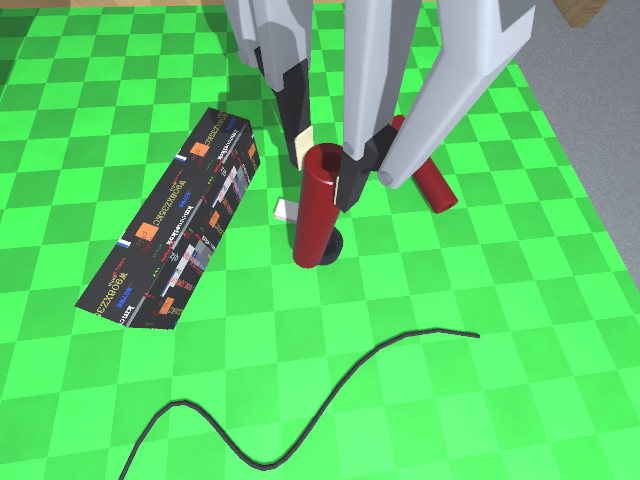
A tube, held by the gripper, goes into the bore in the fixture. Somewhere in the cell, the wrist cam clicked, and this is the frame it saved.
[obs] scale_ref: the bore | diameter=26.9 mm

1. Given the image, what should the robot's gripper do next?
Tilt the tube's top 4.9° left and 5.3° to the near side, pivoting on its tip. Shift the tube 14 mm right and 19 mm to the far side. Then guide it straight in.
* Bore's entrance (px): (323, 241)
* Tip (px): (307, 254)
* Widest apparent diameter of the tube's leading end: 29 px
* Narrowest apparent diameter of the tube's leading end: 27 px
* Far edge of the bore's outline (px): (325, 228)
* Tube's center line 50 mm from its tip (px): (313, 228)
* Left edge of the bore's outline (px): (309, 239)
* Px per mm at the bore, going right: 1.1
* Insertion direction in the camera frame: [-0.05, 0.35, 0.94]
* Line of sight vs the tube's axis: 22.6°
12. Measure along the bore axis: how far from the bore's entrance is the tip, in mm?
Unclear at this size: probably 7 to 33 mm. A closer look would settle it.
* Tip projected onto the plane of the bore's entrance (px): (307, 258)
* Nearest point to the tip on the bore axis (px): (324, 237)
